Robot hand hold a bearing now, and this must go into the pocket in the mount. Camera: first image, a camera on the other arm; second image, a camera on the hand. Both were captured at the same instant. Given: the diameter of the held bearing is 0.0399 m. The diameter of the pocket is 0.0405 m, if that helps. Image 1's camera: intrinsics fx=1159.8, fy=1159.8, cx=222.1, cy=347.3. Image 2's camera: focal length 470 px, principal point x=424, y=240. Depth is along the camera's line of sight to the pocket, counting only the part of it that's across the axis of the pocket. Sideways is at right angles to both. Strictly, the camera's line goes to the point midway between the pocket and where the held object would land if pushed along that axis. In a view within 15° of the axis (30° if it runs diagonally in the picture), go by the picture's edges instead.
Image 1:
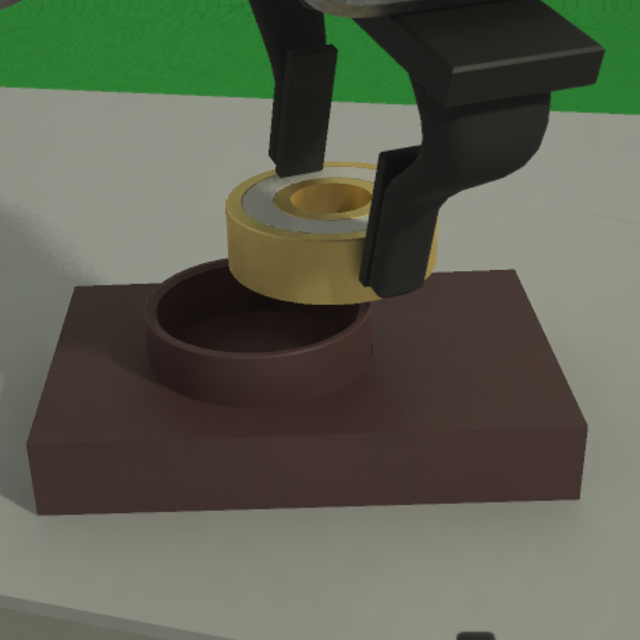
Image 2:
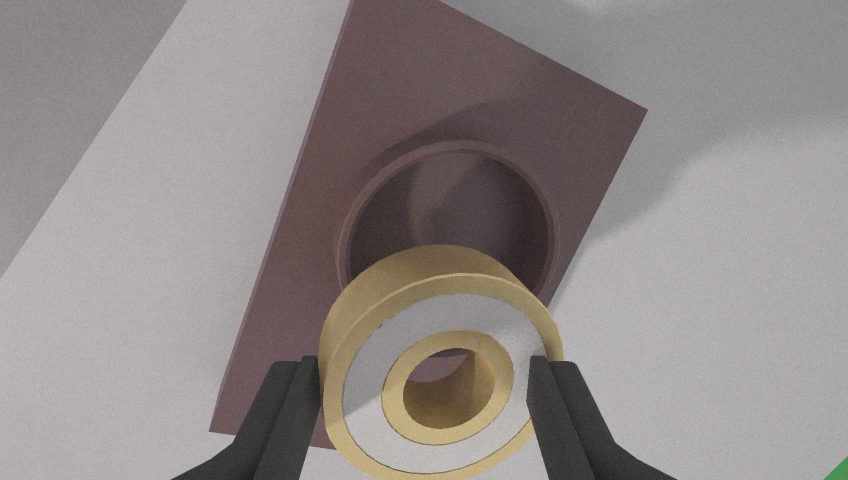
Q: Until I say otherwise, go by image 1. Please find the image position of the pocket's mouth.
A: x=257, y=301
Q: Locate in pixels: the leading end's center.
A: x=331, y=258
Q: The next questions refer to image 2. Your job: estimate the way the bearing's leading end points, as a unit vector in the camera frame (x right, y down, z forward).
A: [-0.23, -0.33, 0.91]
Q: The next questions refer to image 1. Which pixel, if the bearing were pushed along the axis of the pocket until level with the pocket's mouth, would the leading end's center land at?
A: x=332, y=302
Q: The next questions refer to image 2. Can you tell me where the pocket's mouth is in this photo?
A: x=455, y=258
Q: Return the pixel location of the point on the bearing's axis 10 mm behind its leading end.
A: x=445, y=380
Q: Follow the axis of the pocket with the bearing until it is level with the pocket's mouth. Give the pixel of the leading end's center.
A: x=418, y=321
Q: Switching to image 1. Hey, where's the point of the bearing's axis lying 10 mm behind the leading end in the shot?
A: x=331, y=209
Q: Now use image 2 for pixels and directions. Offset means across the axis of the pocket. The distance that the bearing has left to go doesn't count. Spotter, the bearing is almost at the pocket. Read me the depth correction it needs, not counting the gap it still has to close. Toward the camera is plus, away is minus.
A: +7.9 mm
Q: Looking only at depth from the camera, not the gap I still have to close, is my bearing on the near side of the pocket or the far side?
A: It's on the far side.
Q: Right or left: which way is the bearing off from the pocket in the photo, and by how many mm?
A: Left, 12.6 mm
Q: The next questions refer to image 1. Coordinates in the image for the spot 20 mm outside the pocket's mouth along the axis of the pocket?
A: x=253, y=207
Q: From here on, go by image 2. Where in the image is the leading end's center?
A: x=430, y=347
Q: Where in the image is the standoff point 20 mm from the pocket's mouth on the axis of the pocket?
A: x=493, y=306
